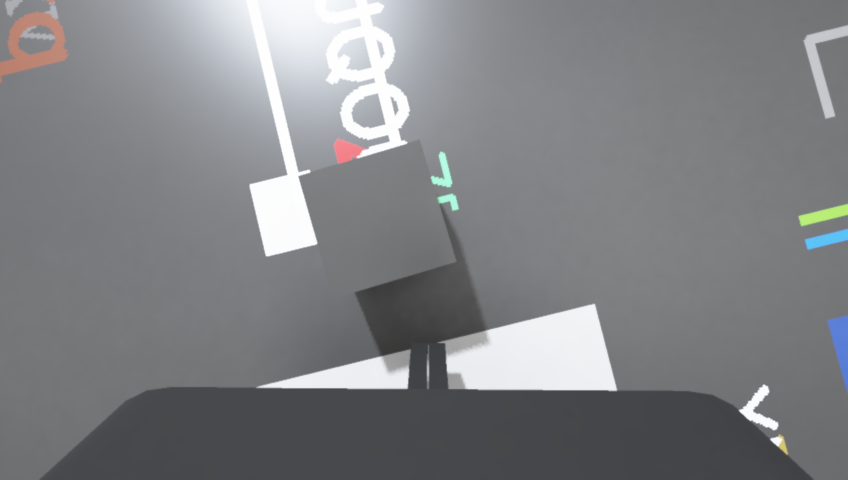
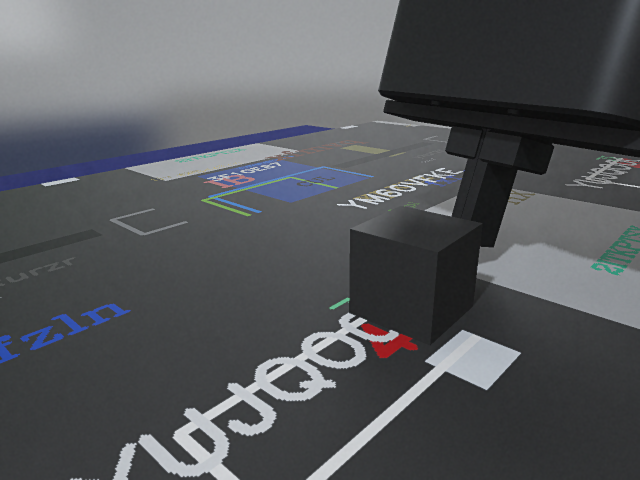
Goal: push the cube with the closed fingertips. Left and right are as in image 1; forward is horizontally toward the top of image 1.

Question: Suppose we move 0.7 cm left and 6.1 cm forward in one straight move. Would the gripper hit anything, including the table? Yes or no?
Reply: Yes

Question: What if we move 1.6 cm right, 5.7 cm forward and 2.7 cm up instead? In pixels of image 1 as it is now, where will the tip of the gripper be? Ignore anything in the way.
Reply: [500, 143]

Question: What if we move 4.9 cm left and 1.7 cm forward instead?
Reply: [250, 313]

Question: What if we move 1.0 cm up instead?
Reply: [428, 384]

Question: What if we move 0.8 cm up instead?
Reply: [427, 382]
